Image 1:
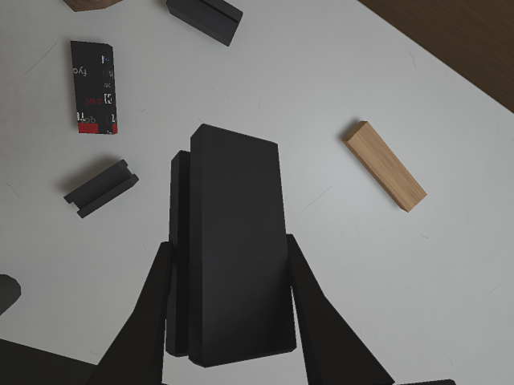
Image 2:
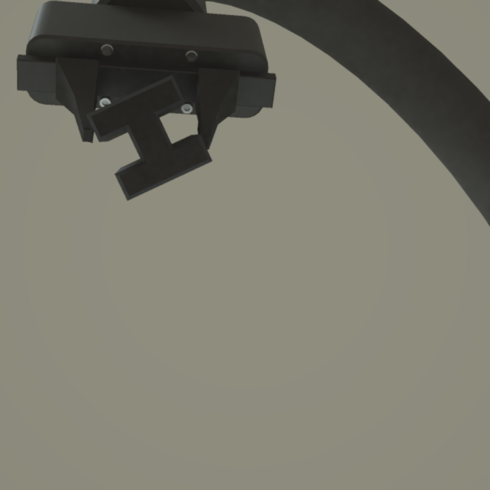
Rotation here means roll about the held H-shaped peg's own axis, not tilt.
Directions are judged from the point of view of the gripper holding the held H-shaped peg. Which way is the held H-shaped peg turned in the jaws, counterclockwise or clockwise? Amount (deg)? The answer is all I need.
clockwise, 28 degrees
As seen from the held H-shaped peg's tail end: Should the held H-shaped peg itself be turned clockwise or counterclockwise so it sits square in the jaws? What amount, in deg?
counterclockwise, 28 degrees
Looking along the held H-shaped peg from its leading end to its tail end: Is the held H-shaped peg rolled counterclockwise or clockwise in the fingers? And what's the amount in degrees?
counterclockwise, 28 degrees
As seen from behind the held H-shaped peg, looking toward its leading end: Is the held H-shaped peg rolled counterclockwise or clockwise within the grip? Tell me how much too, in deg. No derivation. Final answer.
clockwise, 28 degrees
